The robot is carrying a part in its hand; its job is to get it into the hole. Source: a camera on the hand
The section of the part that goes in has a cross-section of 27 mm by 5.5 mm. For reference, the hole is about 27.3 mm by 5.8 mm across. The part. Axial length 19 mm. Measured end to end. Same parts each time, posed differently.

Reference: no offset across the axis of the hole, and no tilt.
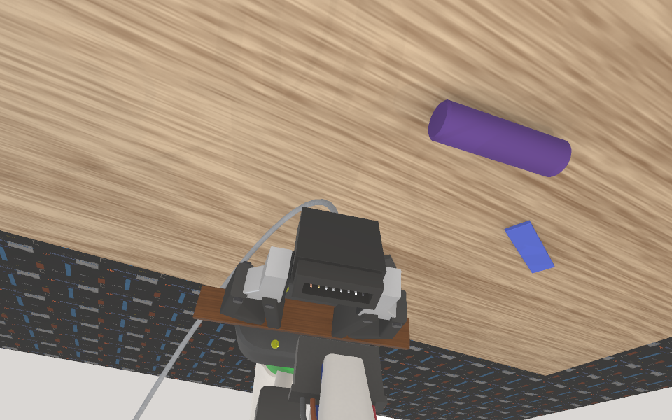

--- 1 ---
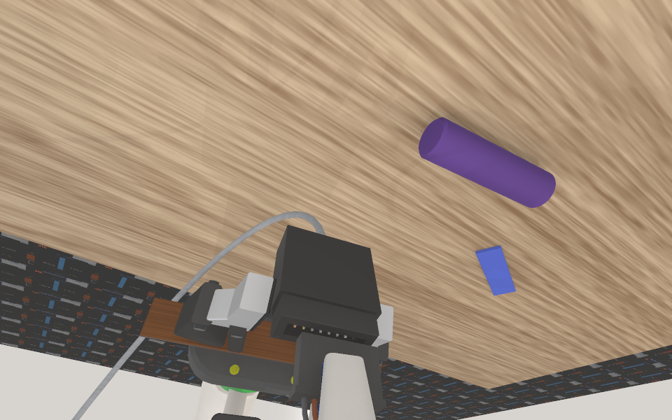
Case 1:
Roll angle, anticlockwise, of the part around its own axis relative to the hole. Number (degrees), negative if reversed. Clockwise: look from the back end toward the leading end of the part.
0
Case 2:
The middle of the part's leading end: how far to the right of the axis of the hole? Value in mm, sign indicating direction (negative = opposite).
4.2
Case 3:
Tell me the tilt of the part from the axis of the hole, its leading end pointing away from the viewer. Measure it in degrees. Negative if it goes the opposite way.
-6
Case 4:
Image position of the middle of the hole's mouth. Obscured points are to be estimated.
x=324, y=337
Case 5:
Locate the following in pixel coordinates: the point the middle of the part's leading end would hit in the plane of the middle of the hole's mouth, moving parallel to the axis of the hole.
x=337, y=340
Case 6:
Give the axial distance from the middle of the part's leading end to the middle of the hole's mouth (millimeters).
1.0 mm

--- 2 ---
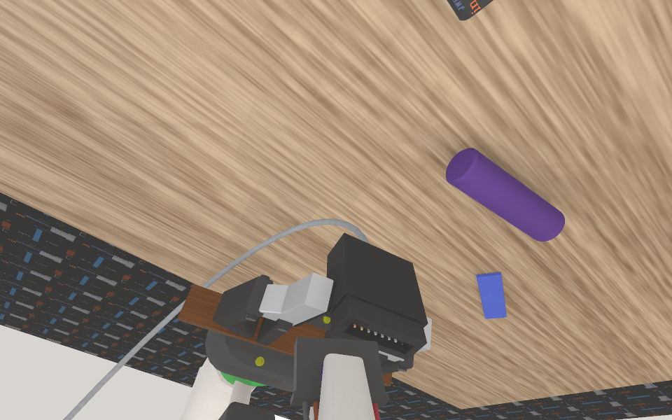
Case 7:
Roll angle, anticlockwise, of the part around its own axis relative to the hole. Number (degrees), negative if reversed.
16
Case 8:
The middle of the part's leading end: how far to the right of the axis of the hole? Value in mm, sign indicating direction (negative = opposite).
-15.2
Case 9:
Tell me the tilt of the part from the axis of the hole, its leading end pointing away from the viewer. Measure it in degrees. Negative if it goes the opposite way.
-7
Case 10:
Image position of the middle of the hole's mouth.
x=379, y=339
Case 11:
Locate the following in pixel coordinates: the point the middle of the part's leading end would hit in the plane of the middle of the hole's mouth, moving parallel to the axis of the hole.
x=336, y=322
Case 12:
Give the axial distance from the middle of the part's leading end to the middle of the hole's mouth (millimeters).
8.1 mm

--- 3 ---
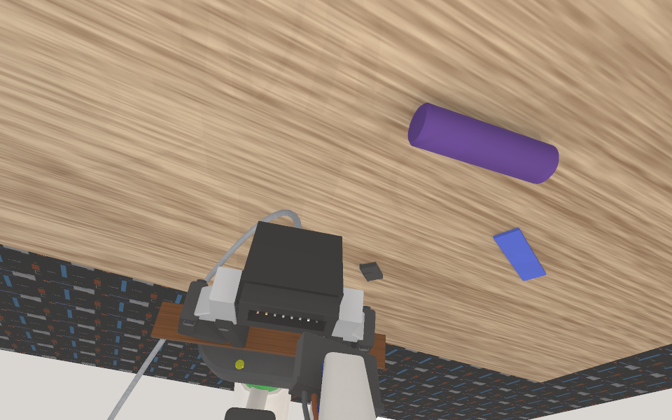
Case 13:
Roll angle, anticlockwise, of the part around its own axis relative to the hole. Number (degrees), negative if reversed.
-14
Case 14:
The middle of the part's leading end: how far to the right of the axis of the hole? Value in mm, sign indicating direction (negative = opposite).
17.8
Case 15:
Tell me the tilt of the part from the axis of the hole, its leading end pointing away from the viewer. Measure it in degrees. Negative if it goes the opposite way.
4
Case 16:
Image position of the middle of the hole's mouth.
x=287, y=321
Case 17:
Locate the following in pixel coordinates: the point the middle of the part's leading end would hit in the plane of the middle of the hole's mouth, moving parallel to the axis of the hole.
x=337, y=328
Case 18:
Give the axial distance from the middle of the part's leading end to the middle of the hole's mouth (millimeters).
8.0 mm

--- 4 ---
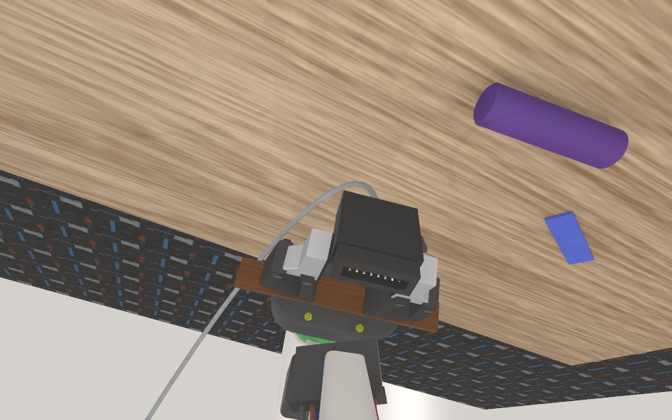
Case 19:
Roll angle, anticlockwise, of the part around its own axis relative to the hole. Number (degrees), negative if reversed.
24
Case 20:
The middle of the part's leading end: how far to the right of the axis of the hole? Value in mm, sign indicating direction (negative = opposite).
-12.0
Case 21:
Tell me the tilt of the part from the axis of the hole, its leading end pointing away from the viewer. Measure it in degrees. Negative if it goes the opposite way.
5
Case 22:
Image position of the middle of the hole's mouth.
x=374, y=278
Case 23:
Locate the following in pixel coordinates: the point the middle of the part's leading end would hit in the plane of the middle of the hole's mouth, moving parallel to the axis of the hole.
x=344, y=275
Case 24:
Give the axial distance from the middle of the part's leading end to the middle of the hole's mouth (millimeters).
31.1 mm

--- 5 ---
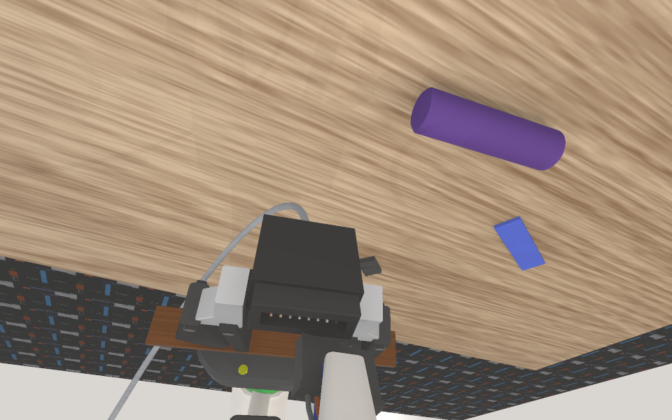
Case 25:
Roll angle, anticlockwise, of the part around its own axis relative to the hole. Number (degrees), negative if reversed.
-16
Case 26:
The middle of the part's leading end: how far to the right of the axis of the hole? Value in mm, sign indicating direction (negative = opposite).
10.0
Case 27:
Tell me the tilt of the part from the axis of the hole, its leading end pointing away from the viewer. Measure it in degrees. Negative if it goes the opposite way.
2
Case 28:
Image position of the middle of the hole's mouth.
x=304, y=323
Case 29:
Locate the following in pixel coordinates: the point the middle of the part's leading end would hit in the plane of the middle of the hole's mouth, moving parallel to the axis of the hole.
x=335, y=346
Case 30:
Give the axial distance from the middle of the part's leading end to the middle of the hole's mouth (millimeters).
0.3 mm

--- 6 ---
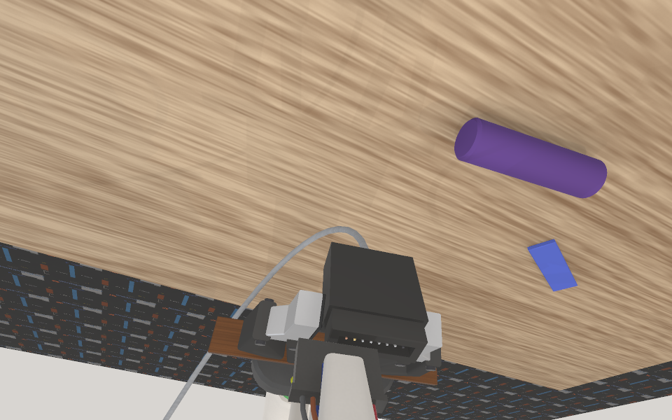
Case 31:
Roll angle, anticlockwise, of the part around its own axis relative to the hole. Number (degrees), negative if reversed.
0
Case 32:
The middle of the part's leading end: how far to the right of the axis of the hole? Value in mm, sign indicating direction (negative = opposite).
-13.3
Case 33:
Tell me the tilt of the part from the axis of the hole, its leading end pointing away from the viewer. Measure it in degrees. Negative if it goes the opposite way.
6
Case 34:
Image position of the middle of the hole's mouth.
x=375, y=346
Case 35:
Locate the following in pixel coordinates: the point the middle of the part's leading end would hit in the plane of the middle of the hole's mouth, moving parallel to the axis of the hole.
x=336, y=340
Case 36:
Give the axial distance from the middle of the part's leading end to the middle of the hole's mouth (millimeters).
3.0 mm
